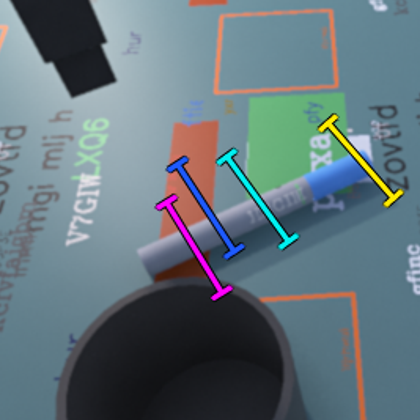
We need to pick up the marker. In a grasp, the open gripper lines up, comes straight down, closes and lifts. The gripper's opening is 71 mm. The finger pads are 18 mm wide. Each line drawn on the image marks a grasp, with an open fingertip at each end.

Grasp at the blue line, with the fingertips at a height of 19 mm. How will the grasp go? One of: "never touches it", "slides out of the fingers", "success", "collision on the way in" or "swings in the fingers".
never touches it
